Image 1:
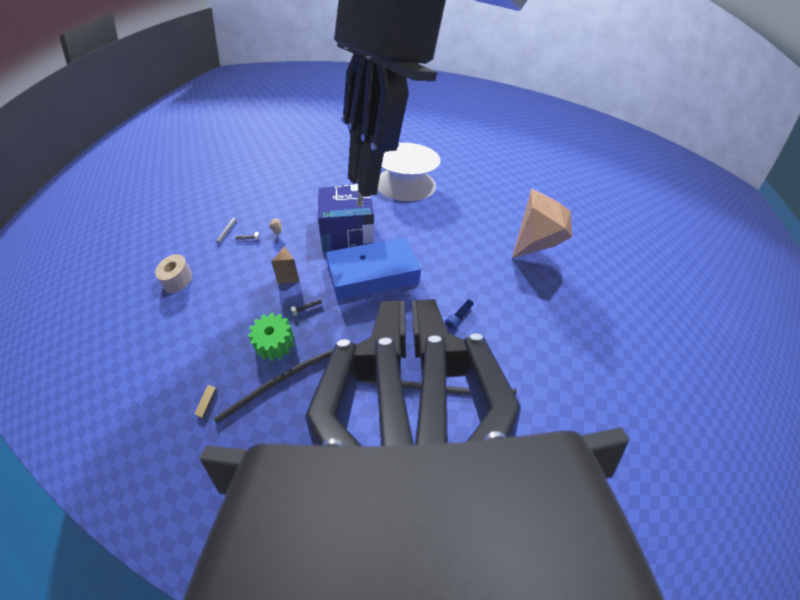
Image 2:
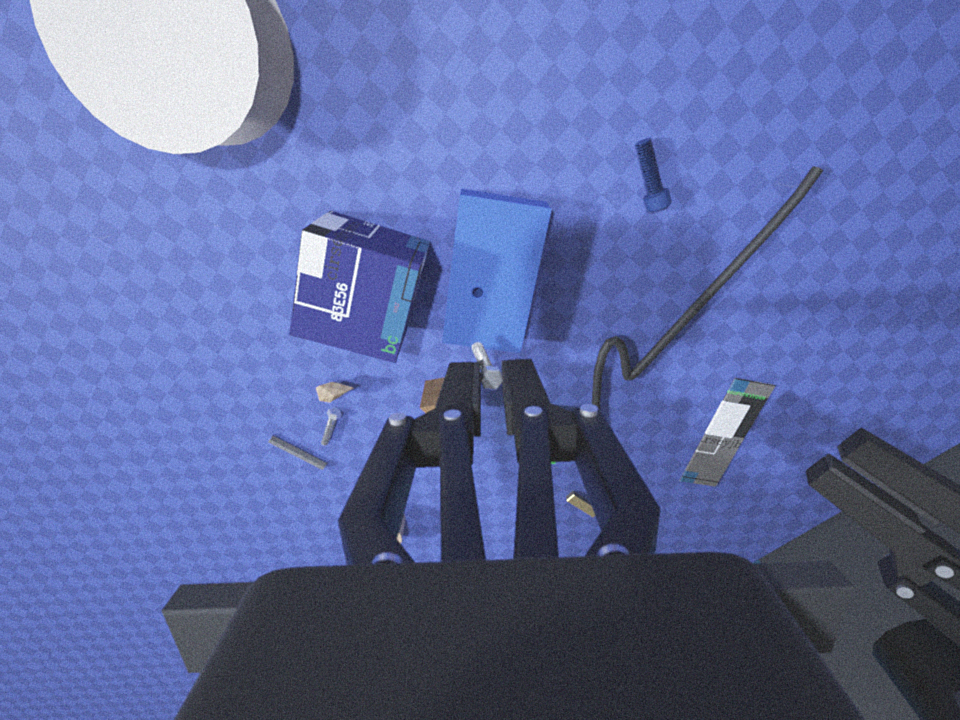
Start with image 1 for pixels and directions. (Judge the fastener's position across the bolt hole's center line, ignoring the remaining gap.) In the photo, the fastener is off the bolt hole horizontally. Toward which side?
The left side
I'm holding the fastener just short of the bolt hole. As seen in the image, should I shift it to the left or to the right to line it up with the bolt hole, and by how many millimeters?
To the right, 1.1 mm
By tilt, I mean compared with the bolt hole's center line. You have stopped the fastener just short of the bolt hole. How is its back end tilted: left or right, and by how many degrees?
Right, 5°
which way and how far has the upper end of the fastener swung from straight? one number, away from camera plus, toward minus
-10°
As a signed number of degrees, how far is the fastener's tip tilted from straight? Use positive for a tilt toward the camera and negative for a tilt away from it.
-10°
